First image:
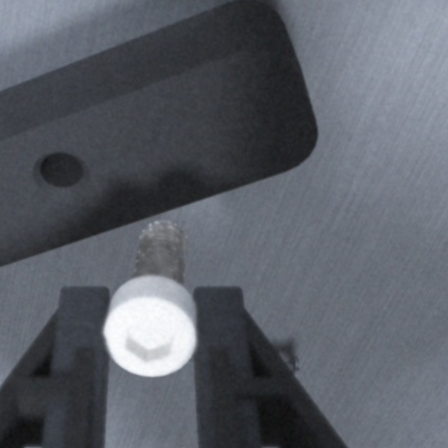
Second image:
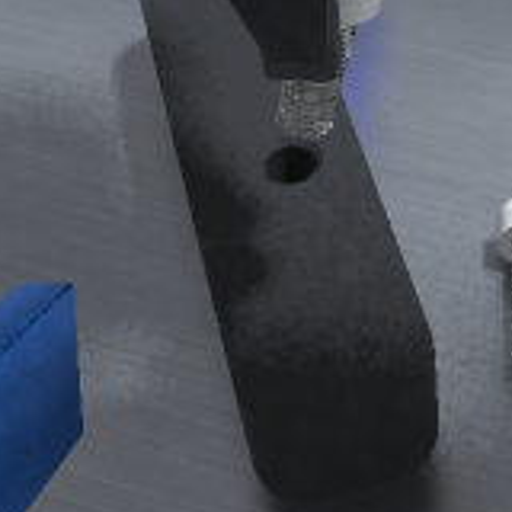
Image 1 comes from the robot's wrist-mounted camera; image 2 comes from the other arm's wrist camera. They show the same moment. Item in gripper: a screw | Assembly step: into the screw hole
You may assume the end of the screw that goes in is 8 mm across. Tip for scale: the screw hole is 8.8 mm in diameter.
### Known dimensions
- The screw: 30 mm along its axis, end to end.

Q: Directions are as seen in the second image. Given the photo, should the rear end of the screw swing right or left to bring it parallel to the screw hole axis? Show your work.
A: Leading end at (303, 120)
10 mm back along its center line: (316, 67)
If it were straight, that would be at (296, 68)
The difference has a component of 19.8 px right
At about 7.45 px/mm, that's 19.8 / 7.45 = 2.7 mm
Its rear end leans asin(2.7 / 10) = 16° that way, so its leading end points left
Answer: left
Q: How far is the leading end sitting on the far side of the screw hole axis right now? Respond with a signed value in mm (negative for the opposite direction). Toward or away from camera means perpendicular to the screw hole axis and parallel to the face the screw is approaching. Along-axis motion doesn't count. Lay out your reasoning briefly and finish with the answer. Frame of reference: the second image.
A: The second image: leading end at (303, 120), screw hole at (289, 159)
The first image: leading end at (163, 241), screw hole at (61, 174)
Let g be the gap along the axis, d the offset away from the second image's camera, and s the offset to the right in the second image
s ≈ 3.0 mm
In the second image it looks 5.0 mm out along the axis: 0.69 g + 0.72 d - 0.01 s = 5.0
In the first image it looks 18.3 mm across the axis (right is positive): -0.89 d - 0.45 s = 18.3
Solving: g = 30.3 mm, d = -22.1 mm
Answer: -22.1
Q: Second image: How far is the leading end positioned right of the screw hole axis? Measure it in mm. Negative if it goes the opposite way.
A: 3.0
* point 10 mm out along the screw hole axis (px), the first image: (56, 206)
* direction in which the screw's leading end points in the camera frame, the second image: [-0.26, 0.73, 0.63]
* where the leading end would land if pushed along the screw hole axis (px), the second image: (323, 257)
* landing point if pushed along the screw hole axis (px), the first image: (161, 137)
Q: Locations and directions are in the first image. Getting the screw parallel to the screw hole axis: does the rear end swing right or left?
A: right
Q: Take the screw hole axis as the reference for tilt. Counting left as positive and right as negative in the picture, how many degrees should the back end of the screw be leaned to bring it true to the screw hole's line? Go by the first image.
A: -6°
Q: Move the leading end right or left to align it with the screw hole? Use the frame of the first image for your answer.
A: left
